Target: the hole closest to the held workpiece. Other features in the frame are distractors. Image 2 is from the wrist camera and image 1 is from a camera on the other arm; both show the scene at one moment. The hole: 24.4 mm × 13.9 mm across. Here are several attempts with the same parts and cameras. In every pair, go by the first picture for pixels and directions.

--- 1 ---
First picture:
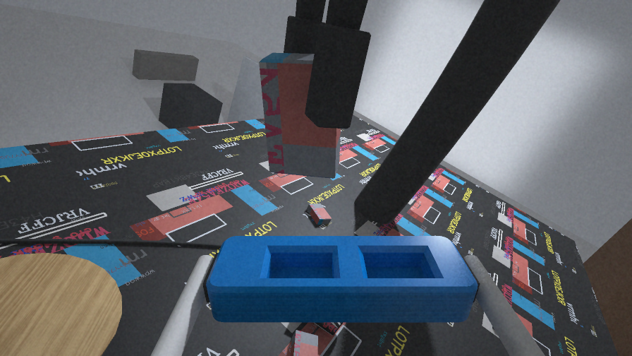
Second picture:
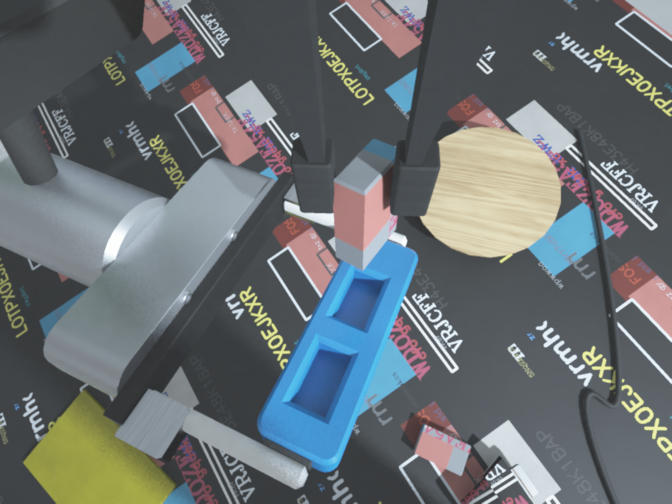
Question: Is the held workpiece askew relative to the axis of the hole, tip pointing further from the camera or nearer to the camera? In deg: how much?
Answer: Further, 4°

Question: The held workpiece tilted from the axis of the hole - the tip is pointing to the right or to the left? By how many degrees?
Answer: Right, 1°

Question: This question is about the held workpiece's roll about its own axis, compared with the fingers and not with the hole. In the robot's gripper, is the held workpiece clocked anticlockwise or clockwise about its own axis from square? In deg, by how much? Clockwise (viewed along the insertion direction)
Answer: Clockwise, 31°

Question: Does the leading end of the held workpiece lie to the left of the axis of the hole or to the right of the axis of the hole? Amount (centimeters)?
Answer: Right, 0.2 cm

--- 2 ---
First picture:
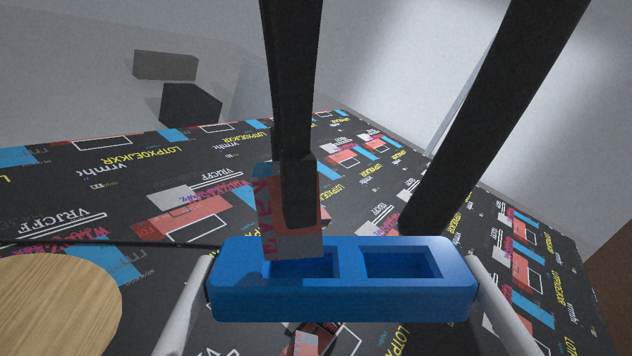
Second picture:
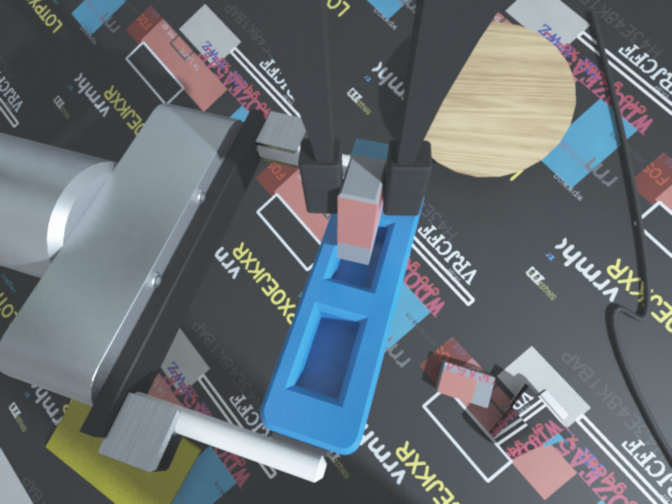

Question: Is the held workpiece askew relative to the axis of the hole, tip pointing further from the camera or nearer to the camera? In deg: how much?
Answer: Nearer, 1°

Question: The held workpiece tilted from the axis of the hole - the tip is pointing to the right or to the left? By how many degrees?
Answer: Right, 3°

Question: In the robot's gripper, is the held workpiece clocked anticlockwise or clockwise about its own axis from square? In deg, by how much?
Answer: Clockwise, 11°

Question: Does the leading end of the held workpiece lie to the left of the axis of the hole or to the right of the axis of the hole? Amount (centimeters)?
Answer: Left, 0.2 cm

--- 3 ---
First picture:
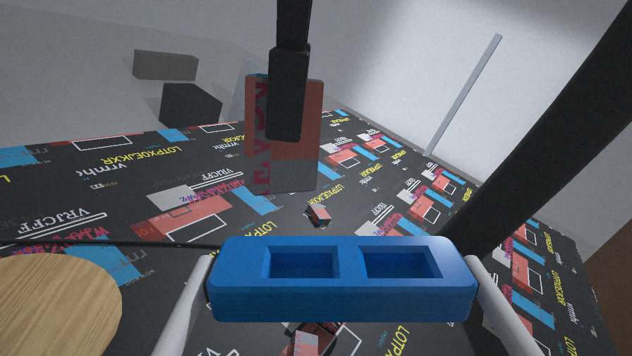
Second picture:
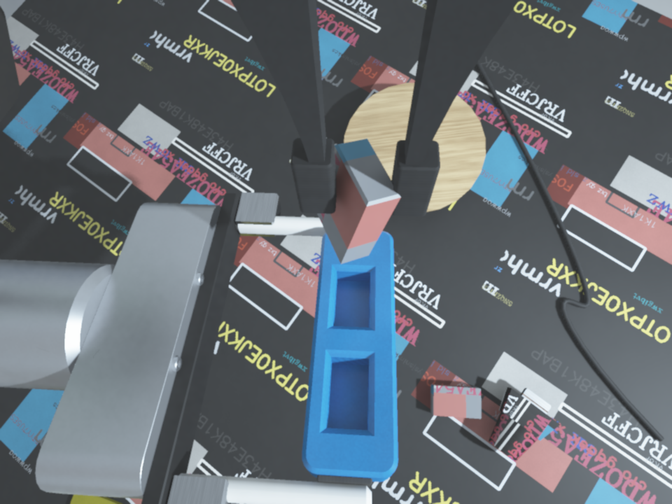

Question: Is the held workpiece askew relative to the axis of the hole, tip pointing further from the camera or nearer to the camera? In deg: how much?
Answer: Nearer, 12°

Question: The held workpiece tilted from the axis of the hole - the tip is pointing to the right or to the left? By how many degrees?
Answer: Left, 5°

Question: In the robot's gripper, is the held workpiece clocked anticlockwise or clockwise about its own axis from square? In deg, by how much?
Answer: Anticlockwise, 27°

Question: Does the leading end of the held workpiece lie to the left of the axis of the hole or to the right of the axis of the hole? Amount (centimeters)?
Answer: Left, 0.6 cm

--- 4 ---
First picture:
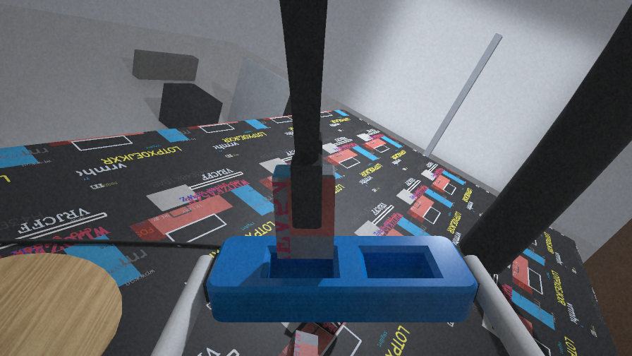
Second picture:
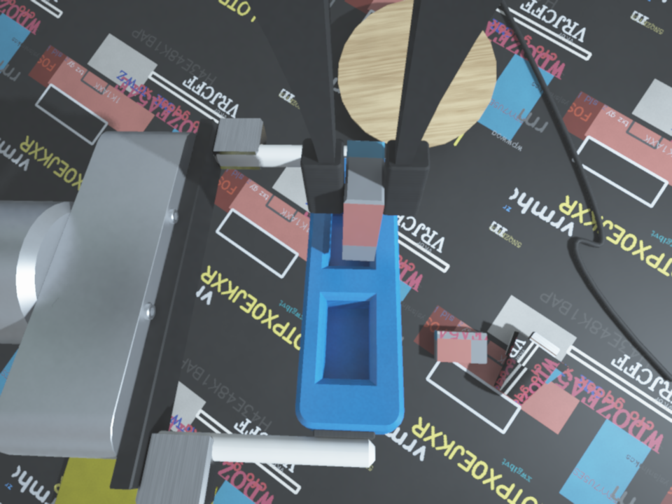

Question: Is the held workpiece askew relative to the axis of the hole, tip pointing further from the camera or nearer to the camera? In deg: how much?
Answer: Nearer, 2°

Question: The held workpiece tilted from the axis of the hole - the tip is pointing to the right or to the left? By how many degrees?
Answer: 0°

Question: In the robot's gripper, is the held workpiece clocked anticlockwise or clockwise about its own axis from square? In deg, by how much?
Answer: 0°

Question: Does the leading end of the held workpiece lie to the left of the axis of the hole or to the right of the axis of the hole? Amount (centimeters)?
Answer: Right, 0.2 cm
